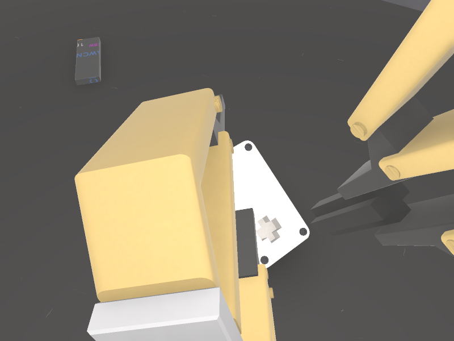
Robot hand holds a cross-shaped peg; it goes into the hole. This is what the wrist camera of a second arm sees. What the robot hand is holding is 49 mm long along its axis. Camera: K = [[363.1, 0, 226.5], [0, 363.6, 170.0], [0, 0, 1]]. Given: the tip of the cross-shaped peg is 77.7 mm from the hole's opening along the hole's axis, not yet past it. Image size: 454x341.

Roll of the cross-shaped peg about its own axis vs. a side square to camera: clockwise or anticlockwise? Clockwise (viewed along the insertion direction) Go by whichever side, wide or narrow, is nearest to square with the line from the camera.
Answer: anticlockwise
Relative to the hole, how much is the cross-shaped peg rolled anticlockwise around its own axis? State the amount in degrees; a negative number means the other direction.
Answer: 6.8
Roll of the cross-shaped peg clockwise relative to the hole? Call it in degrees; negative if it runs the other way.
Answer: -6.8
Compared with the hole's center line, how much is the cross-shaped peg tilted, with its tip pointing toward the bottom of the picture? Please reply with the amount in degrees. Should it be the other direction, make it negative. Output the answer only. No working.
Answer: 1.2
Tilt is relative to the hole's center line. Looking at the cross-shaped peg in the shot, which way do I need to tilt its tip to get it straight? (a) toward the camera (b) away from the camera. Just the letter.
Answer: a
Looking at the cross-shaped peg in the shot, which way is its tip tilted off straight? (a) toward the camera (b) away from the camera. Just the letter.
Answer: b
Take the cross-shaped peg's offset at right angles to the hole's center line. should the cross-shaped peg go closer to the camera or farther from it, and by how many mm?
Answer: farther from the camera, 2.2 mm
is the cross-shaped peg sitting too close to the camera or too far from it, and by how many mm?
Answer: too close to the camera, 2.2 mm
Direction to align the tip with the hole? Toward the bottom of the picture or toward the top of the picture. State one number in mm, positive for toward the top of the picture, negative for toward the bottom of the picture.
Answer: 3.0
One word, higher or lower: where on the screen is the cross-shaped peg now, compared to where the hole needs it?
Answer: lower
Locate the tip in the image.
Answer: [325, 218]
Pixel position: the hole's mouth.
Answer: [269, 229]
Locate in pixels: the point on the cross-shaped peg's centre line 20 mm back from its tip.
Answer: [347, 211]
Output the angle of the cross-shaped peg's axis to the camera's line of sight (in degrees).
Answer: 28.9
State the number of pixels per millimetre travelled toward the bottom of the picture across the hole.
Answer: 1.5
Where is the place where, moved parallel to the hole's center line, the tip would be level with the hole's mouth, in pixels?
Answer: [267, 234]
